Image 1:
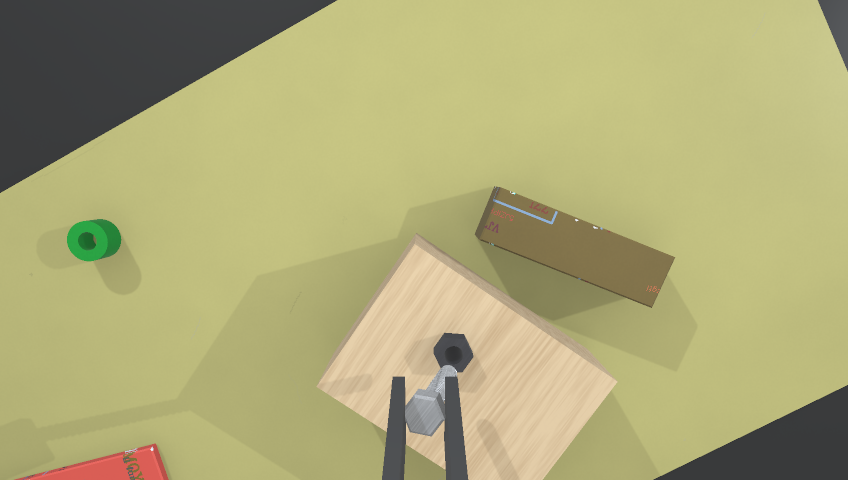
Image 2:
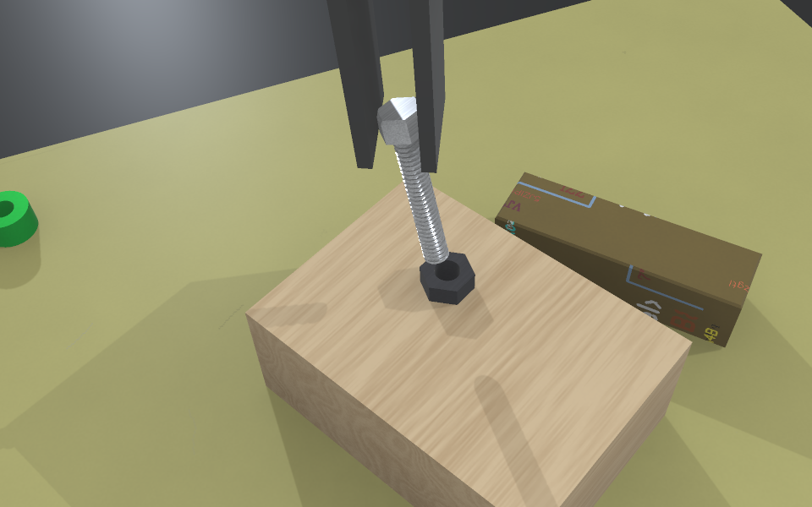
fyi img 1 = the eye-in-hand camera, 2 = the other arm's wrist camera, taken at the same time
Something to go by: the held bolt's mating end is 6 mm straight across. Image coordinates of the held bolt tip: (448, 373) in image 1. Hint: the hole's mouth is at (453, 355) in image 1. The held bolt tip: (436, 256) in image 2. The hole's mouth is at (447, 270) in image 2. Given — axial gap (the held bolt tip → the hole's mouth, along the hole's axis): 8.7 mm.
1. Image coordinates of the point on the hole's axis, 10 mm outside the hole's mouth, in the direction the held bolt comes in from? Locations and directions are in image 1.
(455, 366)

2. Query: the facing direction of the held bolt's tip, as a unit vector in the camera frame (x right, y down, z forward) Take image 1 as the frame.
[0.20, 0.01, 0.98]

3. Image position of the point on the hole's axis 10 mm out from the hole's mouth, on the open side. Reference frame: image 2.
(447, 243)

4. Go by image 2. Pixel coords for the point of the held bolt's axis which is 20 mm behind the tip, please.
(419, 187)

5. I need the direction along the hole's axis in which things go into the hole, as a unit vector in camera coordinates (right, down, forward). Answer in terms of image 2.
[0.03, 0.64, 0.77]

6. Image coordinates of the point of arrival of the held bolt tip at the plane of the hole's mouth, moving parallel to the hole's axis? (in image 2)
(436, 279)

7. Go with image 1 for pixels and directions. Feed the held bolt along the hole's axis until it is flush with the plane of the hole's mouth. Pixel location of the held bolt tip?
(447, 363)

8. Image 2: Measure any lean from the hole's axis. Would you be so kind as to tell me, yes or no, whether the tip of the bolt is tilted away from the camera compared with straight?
No

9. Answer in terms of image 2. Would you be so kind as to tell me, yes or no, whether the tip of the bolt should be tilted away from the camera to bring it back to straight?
Yes

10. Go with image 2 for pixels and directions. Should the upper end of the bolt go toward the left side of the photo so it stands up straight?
No

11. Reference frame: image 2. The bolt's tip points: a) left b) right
b

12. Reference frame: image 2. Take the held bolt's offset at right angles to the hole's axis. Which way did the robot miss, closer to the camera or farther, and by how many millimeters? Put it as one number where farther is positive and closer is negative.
-3 mm

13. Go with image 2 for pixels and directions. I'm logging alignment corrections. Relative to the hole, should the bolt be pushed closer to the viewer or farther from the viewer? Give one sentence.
It should be pushed farther from the viewer.

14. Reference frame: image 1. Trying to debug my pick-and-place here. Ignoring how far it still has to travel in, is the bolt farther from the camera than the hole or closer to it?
Farther
